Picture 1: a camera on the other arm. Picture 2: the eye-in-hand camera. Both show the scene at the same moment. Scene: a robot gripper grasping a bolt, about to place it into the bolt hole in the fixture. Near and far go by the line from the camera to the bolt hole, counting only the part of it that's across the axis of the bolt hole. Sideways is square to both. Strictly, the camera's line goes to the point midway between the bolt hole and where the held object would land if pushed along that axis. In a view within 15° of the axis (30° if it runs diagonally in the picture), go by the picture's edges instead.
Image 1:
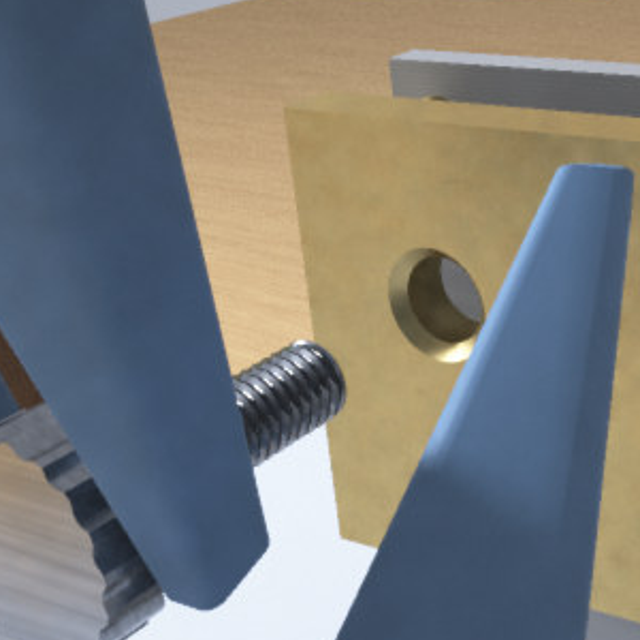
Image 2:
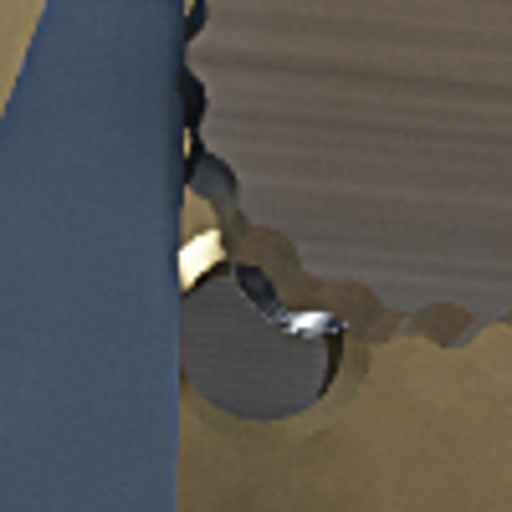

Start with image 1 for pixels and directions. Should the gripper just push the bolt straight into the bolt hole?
Yes. It's lined up and straight, so guide it straight in.
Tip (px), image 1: (315, 378)
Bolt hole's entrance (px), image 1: (435, 305)
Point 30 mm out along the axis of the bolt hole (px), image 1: (223, 431)
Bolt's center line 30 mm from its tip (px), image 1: (49, 537)
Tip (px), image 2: (307, 257)
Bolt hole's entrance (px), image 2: (262, 331)
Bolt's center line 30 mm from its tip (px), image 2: (423, 89)
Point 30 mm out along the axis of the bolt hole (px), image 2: (352, 203)
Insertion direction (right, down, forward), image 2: [0.00, 0.36, 0.93]
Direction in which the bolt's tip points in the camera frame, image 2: [-0.01, 0.36, 0.93]
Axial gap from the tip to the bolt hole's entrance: 18.6 mm
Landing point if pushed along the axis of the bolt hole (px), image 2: (256, 330)
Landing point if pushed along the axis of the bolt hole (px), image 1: (438, 305)

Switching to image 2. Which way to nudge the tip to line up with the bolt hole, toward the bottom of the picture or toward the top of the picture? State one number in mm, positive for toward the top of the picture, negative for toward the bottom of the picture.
0.0
